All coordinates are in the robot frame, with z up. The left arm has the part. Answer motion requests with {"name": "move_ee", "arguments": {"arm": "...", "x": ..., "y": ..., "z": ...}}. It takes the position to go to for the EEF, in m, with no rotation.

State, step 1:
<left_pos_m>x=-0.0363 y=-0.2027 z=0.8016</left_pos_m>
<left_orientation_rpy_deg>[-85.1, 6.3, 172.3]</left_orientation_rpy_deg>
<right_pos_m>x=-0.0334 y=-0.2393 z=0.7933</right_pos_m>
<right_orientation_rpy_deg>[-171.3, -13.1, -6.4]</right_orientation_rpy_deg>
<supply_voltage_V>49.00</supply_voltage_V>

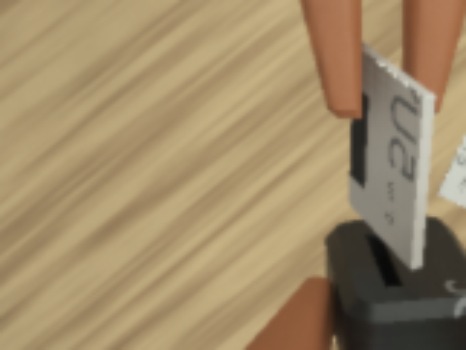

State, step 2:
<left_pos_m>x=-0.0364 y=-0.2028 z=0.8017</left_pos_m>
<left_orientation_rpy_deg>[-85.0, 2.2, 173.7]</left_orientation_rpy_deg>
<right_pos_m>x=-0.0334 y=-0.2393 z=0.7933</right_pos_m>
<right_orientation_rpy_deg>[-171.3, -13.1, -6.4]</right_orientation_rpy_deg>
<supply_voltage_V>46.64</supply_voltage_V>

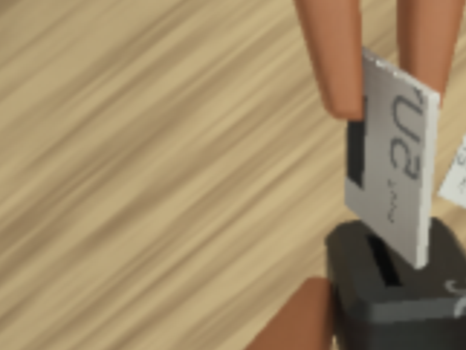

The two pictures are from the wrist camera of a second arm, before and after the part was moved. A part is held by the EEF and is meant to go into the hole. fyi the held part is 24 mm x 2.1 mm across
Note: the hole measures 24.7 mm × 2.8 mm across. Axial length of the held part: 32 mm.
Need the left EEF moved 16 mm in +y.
{"name": "move_ee", "arguments": {"arm": "left", "x": -0.0364, "y": -0.1868, "z": 0.8017}}
